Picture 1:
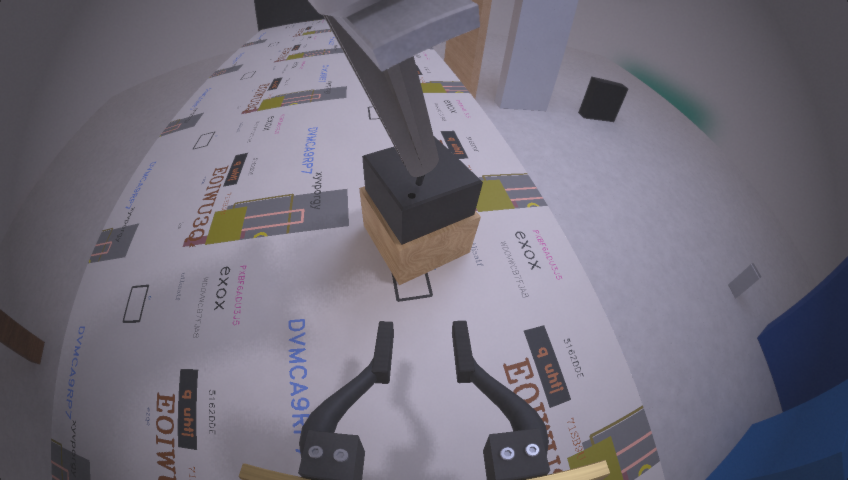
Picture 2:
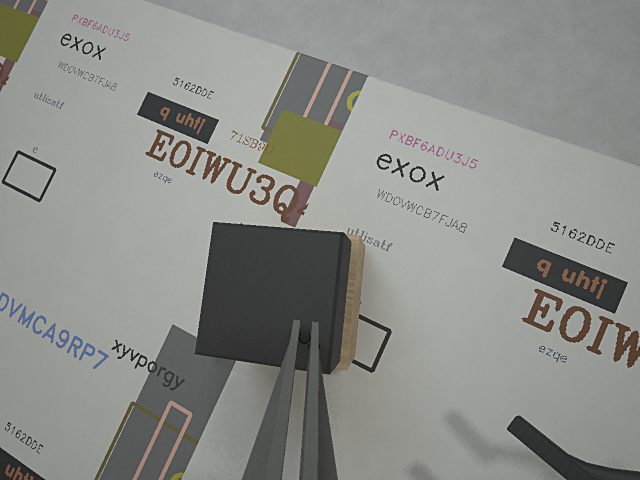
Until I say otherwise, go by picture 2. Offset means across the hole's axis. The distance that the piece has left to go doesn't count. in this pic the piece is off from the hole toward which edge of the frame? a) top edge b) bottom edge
a
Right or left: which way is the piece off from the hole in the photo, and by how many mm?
Left, 3 mm
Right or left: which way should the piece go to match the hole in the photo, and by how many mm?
Right, 3 mm
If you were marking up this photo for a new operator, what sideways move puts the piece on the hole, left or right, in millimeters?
Right, 3 mm
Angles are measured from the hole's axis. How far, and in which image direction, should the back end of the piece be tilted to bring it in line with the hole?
12° to the left
